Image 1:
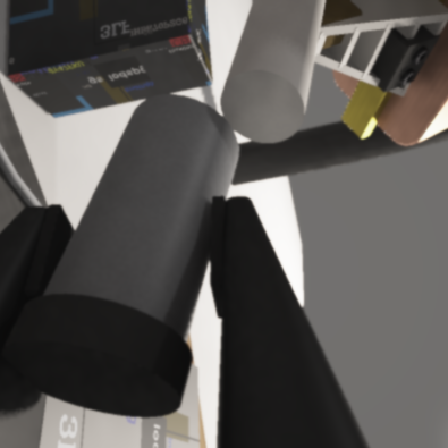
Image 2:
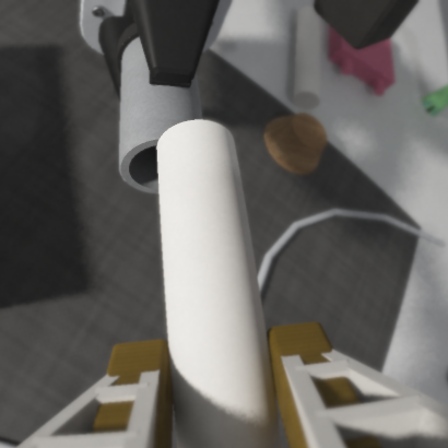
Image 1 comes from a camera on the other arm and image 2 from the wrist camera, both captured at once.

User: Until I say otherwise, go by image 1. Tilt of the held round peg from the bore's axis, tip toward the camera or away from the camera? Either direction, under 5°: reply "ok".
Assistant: ok

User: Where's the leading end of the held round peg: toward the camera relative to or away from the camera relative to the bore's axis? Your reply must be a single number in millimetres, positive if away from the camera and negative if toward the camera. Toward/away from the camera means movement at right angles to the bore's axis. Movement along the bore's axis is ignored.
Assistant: -8.5

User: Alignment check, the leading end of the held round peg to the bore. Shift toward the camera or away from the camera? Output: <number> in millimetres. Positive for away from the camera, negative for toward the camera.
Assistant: +8.5

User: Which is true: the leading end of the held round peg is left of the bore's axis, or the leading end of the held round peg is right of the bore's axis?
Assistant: Right
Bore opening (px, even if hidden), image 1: [184, 140]
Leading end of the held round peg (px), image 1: [262, 109]
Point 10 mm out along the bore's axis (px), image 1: [197, 107]
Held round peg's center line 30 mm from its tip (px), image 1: [284, 22]
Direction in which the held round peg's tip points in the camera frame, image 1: [-0.16, 0.81, -0.57]
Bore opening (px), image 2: [163, 168]
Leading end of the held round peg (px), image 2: [195, 147]
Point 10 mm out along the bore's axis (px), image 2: [166, 202]
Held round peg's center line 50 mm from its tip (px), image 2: [223, 395]
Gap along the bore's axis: 5.7 mm
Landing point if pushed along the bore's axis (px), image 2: [193, 127]
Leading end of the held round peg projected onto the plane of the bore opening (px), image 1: [256, 129]

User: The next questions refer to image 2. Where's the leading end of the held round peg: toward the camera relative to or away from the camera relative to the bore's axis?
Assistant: Toward

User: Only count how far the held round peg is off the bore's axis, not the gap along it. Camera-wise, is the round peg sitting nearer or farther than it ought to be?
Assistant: nearer

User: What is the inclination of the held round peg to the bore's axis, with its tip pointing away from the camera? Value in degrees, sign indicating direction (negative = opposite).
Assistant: 0.0
